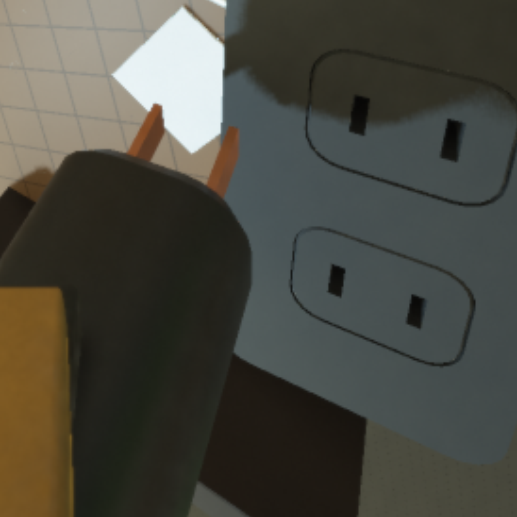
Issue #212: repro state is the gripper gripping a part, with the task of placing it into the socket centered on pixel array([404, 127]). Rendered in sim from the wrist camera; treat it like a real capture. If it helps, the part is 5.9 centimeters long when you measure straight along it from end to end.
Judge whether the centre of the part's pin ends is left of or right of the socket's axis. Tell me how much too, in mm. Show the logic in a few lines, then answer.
Leading end at [196, 127], socket at [404, 127]
Gap along the axis ≈ 7.3 mm
Pushed straight in, it lands at [211, 99]
Its miss has a component of 192.6 px left
Scale that way ≈ 6.7 px/mm
Offset = 192.6 / 6.7 = 28.7 mm
=> left, 28.7 mm
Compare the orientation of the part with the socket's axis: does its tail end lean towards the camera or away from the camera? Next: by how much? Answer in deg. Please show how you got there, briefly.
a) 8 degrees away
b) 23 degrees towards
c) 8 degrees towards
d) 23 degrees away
If it were straight, the part would be seen about 46° from end-on
It's seen about 54° from end-on
Its tail end leans 54 - 46 = 8° away from the camera, so its leading end points towards the camera
=> a
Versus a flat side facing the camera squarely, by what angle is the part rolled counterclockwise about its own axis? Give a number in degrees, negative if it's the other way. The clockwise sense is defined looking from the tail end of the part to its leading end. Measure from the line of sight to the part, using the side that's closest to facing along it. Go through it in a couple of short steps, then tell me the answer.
Across its leading end, its midline runs from [156, 114] to [239, 140]
Square to the camera, that would run from [157, 105] to [237, 149]
So it's rolled about 18° counterclockwise
=> +18
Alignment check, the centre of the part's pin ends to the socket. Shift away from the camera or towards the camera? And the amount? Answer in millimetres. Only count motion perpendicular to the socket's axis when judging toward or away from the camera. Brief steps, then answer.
Leading end at [196, 127], socket at [404, 127]
Gap along the axis ≈ 7.3 mm
Pushed straight in, it lands at [211, 99]
Its miss has a component of 46.9 px away from the camera
Scale that way ≈ 4.93 px/mm
Offset = 46.9 / 4.93 = 9.5 mm
=> towards, 9.5 mm
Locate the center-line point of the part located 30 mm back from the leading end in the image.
[111, 319]
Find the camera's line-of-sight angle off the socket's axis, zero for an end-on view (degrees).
39 degrees
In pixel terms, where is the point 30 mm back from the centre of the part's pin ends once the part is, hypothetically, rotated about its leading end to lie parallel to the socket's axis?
[107, 294]
